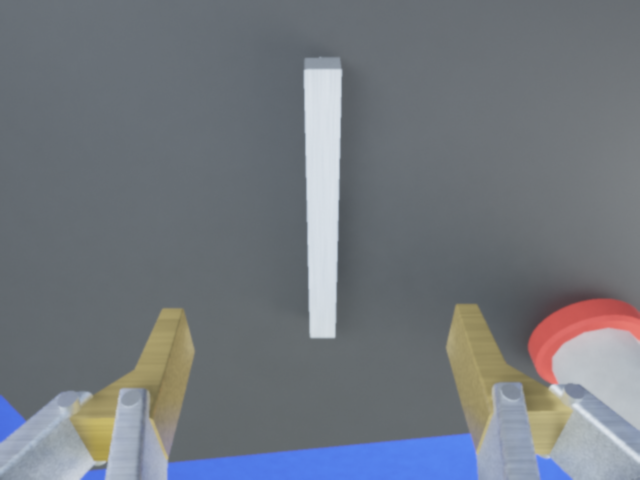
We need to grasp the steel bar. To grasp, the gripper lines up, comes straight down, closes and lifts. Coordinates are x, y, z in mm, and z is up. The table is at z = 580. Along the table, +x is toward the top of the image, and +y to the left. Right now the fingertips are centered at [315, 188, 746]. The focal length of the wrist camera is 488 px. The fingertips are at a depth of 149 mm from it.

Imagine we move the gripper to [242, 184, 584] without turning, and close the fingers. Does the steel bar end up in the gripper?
Yes
